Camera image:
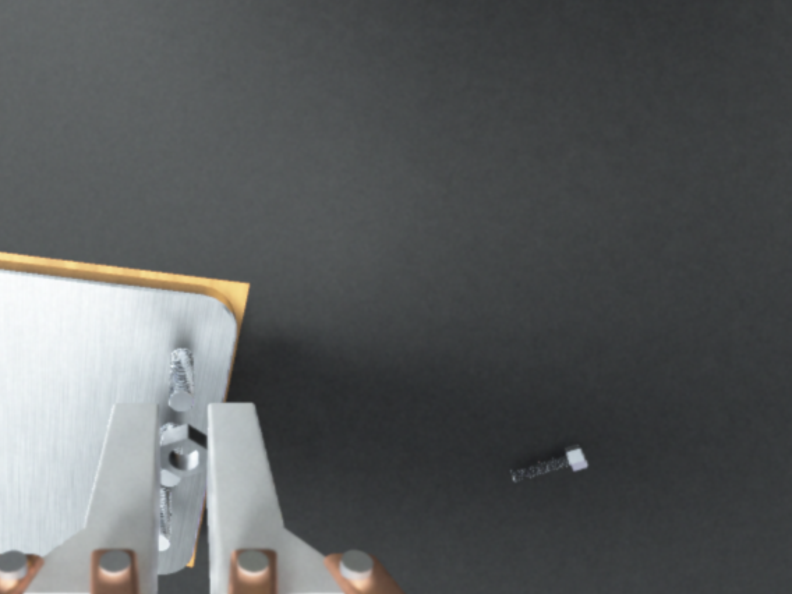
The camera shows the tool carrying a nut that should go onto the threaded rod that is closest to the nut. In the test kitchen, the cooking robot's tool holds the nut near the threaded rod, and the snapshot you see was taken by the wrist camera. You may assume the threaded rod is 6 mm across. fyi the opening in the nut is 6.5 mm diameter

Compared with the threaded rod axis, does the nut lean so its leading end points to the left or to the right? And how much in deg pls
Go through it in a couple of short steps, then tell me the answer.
Leading end at (184, 443)
10 mm back along its center line: (183, 474)
If it were straight, that would be at (183, 473)
The difference has a component of 0.5 px to the left
At about 4.95 px/mm, that's 0.5 / 4.95 = 0.1 mm
Its rear end leans asin(0.1 / 10) = 1° that way, so its leading end points to the right
So: Right, 1°
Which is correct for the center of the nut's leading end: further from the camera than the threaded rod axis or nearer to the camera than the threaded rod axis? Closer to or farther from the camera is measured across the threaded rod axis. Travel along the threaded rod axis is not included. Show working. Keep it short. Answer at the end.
Leading end at (184, 443), threaded rod at (181, 401)
Gap along the axis ≈ 14.5 mm
Pushed straight on, it lands at (185, 404)
Its miss has a component of 2.4 px further from the camera
Scale that way ≈ 3.59 px/mm
Offset = 2.4 / 3.59 = 0.7 mm
So: Further
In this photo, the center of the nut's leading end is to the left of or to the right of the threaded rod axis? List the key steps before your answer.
Leading end at (184, 443), threaded rod at (181, 401)
Gap along the axis ≈ 14.5 mm
Pushed straight on, it lands at (185, 404)
Its miss has a component of 3.7 px to the right
Scale that way ≈ 4.37 px/mm
Offset = 3.7 / 4.37 = 0.8 mm
So: Right
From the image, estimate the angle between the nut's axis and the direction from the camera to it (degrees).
39°
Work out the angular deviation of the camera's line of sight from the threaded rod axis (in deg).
35°
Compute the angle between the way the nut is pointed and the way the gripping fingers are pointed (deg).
3°
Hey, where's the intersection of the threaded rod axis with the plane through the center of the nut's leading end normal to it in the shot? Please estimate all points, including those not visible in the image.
(180, 440)
